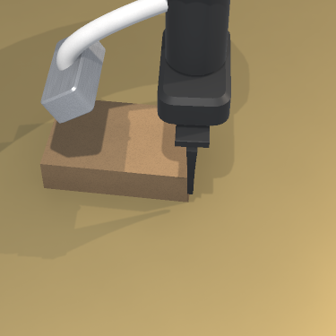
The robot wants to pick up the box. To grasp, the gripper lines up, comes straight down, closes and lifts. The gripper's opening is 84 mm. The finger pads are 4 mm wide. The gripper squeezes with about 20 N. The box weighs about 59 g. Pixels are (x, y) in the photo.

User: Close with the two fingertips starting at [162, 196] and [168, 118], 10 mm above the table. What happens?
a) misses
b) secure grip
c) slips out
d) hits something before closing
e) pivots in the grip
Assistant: b
